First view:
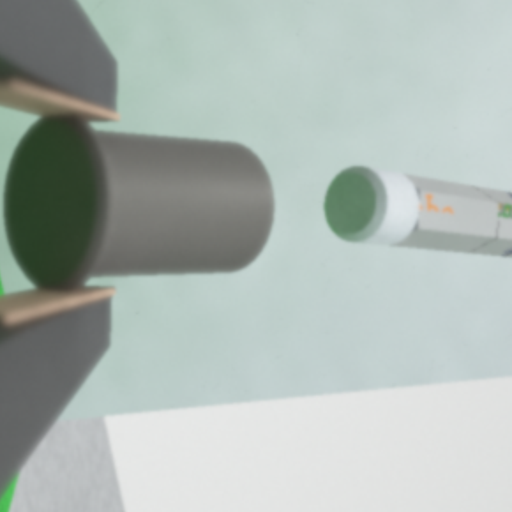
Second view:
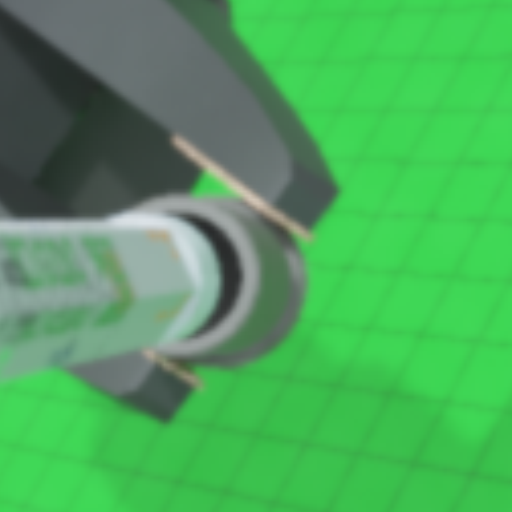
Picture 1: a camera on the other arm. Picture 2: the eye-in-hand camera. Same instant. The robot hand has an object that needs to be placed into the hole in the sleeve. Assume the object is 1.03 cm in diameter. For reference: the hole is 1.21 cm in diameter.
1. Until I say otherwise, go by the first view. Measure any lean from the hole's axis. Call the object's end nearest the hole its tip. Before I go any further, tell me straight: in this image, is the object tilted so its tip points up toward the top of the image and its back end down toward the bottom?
Yes
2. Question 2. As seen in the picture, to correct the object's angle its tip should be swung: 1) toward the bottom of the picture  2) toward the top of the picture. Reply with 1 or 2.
1
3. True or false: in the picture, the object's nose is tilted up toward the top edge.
True
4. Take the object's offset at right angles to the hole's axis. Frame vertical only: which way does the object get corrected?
Toward the bottom
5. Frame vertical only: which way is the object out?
Toward the top
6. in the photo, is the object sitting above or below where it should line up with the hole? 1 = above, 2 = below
1
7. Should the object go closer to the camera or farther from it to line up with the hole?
Closer
